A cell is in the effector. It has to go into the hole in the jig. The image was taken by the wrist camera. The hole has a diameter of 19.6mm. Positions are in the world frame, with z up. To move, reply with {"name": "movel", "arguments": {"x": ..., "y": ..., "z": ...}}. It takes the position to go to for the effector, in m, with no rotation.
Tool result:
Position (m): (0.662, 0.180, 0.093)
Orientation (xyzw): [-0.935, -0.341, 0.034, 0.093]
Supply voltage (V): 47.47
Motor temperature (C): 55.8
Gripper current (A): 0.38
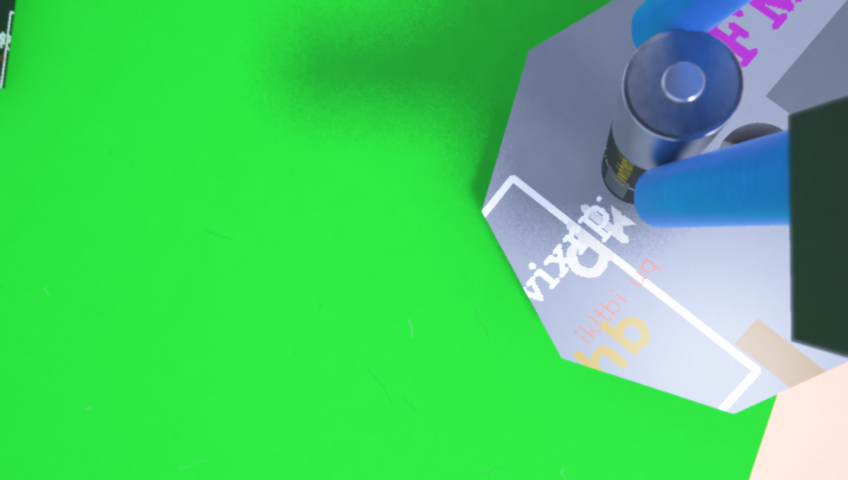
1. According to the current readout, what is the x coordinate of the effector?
0.662
